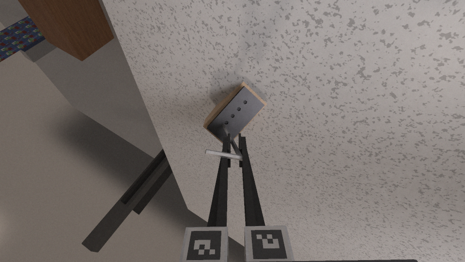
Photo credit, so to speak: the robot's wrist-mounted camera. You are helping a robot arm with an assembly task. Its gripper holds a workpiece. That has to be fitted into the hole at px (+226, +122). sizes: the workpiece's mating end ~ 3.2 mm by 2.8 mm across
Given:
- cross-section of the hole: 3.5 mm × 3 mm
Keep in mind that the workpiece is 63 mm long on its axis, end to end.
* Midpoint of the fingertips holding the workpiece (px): [234, 142]
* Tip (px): [224, 125]
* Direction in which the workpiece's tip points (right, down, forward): [-0.19, -0.34, 0.92]

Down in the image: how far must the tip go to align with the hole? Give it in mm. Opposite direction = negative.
-2.1
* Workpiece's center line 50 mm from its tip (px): [236, 150]
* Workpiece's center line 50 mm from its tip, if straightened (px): [226, 141]
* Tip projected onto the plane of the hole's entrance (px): [224, 125]

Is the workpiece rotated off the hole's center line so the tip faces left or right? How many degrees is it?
Left, 8°

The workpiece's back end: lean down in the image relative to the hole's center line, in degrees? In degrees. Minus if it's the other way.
7

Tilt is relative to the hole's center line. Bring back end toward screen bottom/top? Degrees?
Toward screen top, 7°

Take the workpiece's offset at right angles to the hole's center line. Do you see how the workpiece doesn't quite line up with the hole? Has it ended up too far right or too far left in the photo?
It's ended up too far left.

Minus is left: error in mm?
-1.9 mm
